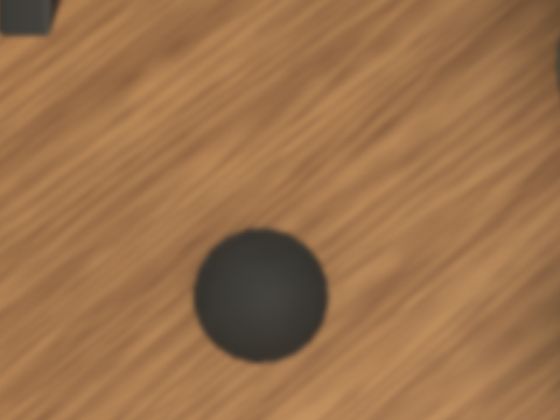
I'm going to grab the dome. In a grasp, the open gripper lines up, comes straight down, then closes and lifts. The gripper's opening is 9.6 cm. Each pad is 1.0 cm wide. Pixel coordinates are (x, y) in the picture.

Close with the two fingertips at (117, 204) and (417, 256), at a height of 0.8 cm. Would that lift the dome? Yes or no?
No
